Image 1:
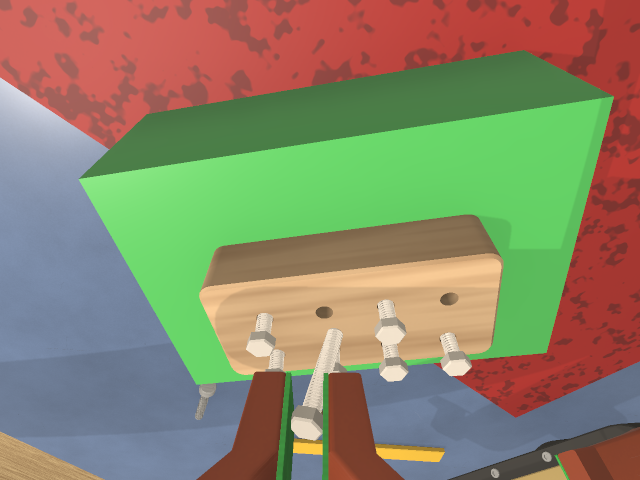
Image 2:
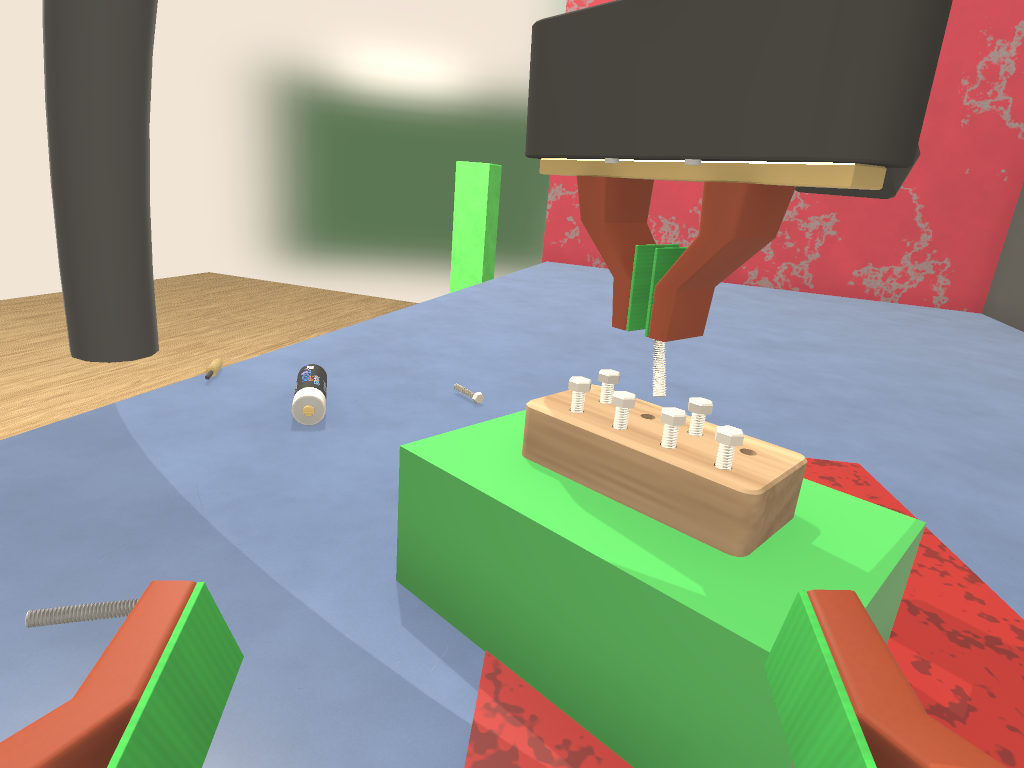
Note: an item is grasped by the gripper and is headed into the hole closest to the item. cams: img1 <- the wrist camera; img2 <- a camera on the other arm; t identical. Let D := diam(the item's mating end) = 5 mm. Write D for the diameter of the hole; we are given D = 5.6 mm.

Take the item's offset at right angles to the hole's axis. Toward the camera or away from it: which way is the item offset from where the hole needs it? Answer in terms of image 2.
Toward
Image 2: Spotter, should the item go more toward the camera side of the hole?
No
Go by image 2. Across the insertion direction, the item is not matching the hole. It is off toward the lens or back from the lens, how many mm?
Toward the lens, 1.6 mm.
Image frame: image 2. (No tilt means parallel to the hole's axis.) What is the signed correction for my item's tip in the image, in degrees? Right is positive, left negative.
-9°
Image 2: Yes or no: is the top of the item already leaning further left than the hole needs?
yes
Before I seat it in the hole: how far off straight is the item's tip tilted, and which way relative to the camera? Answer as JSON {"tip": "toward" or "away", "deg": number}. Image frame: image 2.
{"tip": "toward", "deg": 12}
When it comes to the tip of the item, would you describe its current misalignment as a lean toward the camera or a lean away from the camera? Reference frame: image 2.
Toward
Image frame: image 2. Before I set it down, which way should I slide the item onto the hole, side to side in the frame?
Left
